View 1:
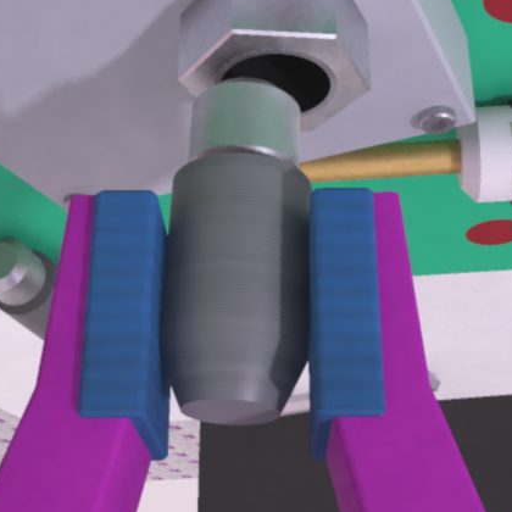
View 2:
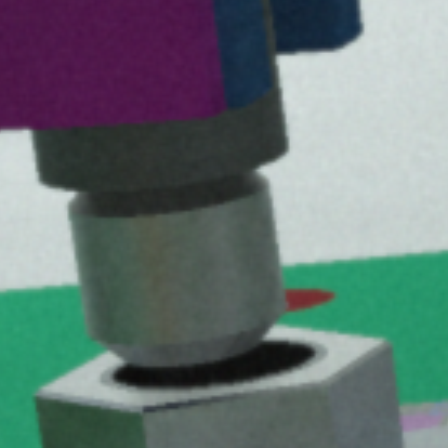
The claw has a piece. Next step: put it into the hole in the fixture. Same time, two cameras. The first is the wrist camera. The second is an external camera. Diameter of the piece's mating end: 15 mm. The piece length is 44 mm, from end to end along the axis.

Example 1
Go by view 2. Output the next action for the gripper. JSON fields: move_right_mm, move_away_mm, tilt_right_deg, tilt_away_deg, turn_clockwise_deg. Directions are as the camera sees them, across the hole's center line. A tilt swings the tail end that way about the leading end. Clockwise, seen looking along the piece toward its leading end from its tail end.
{"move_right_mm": 1.5, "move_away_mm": 3.7, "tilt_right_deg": 0, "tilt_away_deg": 2, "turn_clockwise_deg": 0}
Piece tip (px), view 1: (246,99)
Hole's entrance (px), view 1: (275,86)
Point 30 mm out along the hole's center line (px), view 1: (277,284)
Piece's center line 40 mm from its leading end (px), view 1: (232,377)
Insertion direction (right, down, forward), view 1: [0.00, -0.91, 0.42]
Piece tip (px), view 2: (191,348)
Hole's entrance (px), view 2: (213,364)
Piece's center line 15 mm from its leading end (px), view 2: (162,149)
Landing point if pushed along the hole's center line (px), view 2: (195,376)
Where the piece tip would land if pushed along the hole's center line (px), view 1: (247,86)
